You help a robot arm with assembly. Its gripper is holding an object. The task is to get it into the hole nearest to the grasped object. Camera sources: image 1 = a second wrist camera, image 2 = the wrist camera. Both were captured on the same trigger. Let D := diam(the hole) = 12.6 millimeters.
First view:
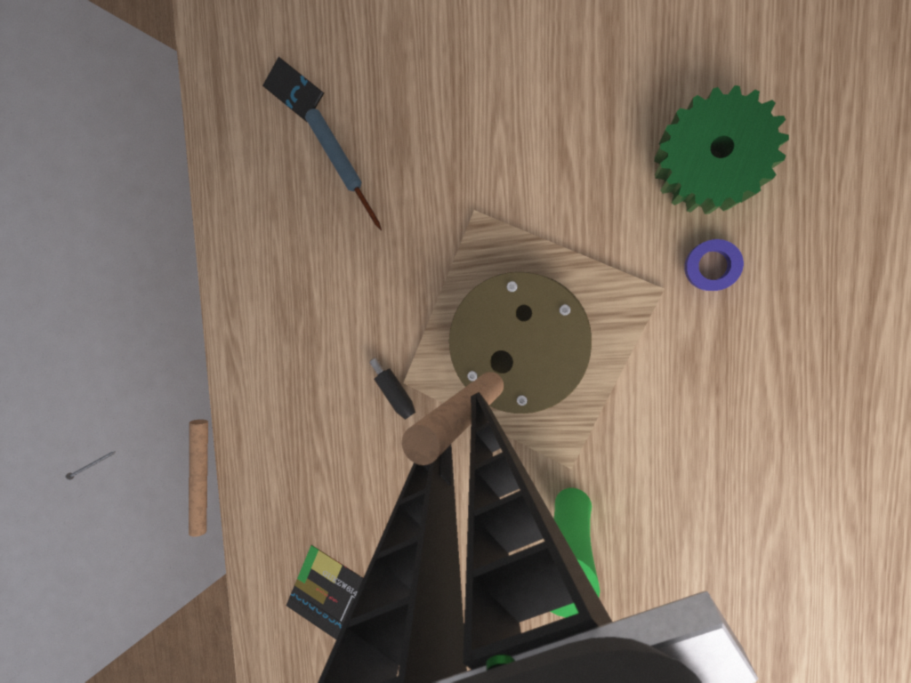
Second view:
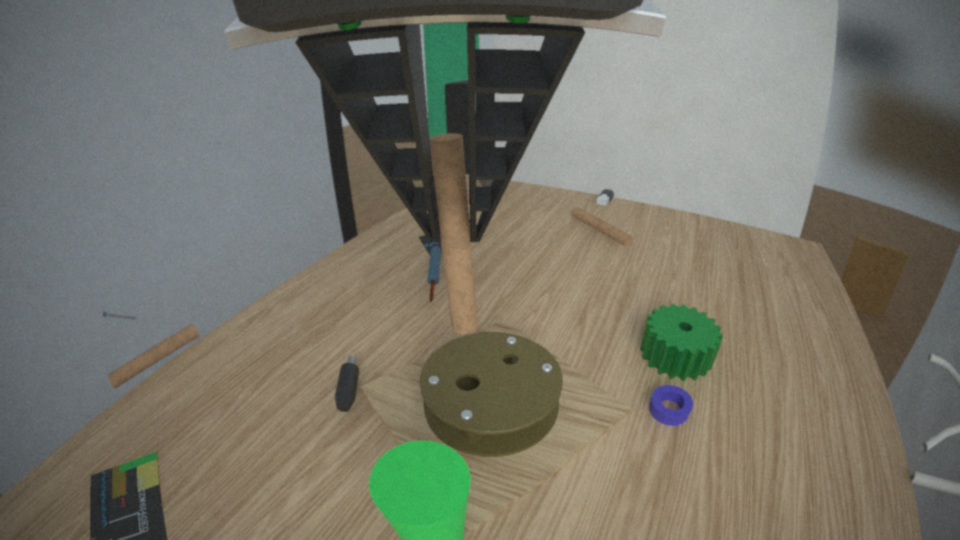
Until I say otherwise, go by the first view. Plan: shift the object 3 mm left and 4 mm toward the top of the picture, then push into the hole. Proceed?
No. Tilt the object's back end 2° right, pivoting on its leading end. Then make that move, and push it straight in.

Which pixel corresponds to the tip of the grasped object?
[490, 384]

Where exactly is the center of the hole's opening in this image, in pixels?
[501, 362]

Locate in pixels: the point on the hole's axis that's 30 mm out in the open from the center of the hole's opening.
[489, 371]

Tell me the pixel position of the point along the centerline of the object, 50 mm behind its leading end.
[456, 414]

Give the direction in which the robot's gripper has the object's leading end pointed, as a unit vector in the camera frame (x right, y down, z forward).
[0.31, -0.13, 0.94]

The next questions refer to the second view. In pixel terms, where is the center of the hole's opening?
[467, 382]

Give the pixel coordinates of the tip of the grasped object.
[464, 325]

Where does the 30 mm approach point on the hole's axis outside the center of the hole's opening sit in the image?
[465, 337]

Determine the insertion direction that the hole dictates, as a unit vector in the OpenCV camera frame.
[0.03, 0.86, 0.50]

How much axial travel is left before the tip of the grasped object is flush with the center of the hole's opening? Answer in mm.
41 mm

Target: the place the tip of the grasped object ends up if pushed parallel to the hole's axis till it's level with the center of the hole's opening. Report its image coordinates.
[468, 389]

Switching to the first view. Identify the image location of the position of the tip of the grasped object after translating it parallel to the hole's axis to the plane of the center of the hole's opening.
[506, 370]
